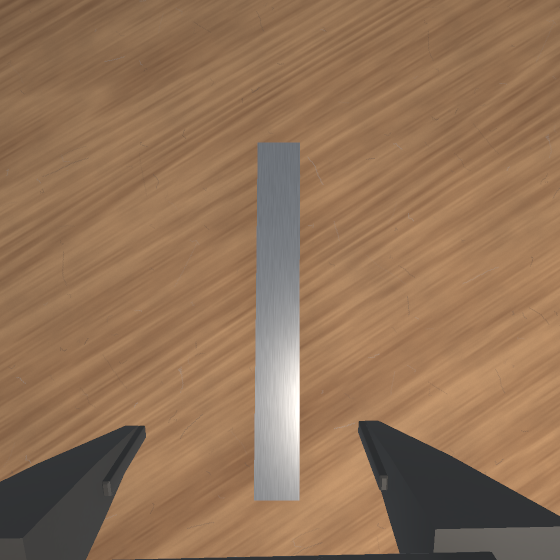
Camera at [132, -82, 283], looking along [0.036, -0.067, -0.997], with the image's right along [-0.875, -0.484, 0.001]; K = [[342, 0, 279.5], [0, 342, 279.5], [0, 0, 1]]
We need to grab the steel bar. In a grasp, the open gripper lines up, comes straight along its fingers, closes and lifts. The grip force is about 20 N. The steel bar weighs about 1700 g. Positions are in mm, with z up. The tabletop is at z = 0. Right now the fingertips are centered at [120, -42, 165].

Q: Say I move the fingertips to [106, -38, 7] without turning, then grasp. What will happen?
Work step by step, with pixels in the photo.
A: Open fingertips: [235, 371] and [325, 369]
Their height above the table: 7 mm
Way in: clear.
The fingers overlap it by 20 mm from their tips.
Width at the pads: 32 mm
Once gripped, the pads press on it head-on.
Weight: about 1700 g
Center of mass: [277, 314]
That's more twist than the pads can resist.
Answer: It swings in the fingers, since they grip too far from its center of mass.

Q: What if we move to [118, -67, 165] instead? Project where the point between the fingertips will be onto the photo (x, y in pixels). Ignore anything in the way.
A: [292, 363]

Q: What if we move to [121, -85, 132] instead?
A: [303, 310]

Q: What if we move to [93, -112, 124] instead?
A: [382, 289]

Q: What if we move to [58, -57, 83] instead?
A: [371, 406]
